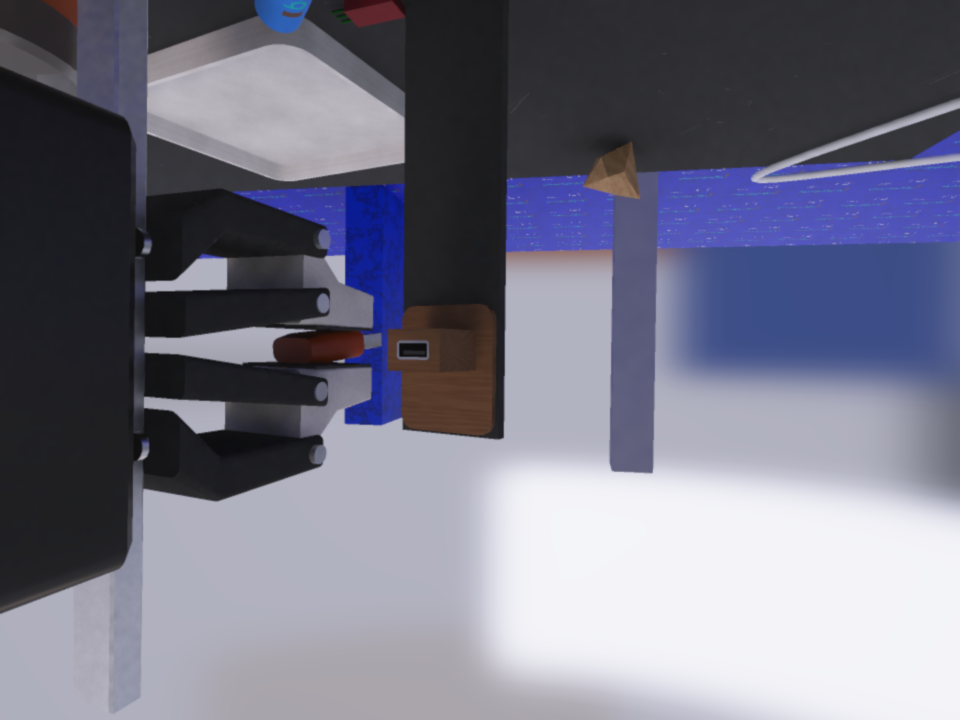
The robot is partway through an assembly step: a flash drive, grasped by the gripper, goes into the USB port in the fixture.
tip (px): (365, 338)
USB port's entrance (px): (412, 350)
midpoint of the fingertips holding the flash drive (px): (337, 346)
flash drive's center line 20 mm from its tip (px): (325, 345)
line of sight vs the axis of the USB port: 37°
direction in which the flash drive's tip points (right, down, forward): [0.39, -0.13, 0.91]
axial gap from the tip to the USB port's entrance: 23.9 mm
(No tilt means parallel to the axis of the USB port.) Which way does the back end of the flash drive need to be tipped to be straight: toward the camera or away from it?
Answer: The back end needs to be tipped away from the camera.
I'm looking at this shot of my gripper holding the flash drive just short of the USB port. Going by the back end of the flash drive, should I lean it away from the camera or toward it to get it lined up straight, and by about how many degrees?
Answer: Away from the camera, 7°
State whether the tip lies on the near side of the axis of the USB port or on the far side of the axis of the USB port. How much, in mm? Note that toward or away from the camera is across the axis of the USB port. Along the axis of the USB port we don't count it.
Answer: 0.8 mm to the far side
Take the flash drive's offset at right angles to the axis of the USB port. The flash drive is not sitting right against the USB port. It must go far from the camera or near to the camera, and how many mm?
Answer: Near to the camera, by 0.8 mm.
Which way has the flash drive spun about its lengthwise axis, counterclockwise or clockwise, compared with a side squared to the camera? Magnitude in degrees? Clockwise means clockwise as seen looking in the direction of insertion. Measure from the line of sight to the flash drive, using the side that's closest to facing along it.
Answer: 8° clockwise
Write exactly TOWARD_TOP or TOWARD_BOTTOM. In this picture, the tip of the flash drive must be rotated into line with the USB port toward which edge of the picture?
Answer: TOWARD_BOTTOM
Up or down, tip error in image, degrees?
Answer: Up 6°
